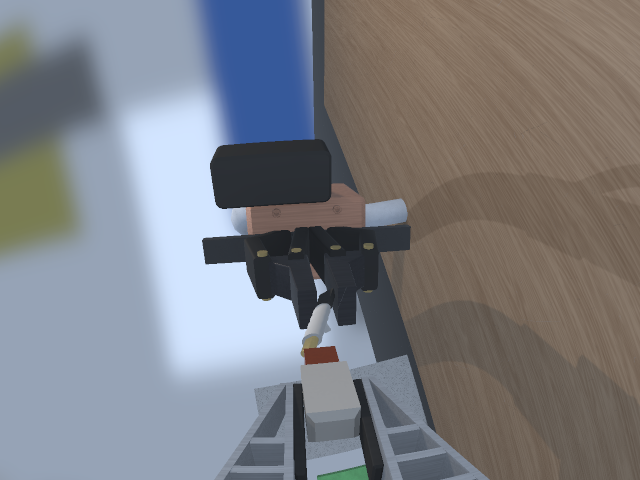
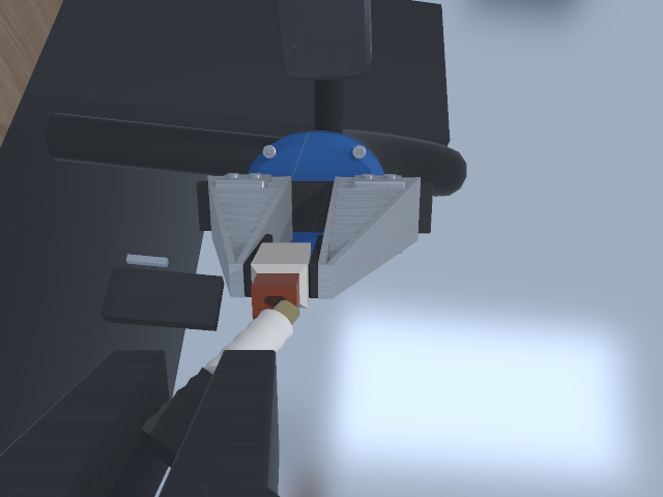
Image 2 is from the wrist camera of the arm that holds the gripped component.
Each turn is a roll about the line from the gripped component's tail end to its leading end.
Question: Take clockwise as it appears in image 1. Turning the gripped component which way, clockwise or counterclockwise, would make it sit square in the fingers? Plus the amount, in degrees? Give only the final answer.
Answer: 31° clockwise

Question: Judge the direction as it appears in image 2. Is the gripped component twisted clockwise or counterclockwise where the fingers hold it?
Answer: Clockwise

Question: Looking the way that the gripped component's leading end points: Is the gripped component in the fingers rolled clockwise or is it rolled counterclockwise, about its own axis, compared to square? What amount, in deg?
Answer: 31° clockwise

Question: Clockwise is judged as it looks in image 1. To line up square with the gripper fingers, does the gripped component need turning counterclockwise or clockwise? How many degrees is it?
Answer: 31° clockwise
